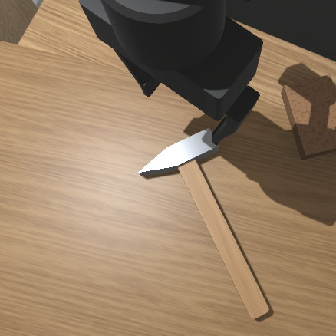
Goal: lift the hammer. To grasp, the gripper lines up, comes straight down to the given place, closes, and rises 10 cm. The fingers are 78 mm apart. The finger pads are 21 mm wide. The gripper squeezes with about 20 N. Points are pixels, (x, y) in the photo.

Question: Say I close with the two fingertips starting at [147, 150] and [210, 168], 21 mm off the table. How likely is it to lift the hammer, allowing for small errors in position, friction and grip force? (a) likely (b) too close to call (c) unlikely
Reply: b
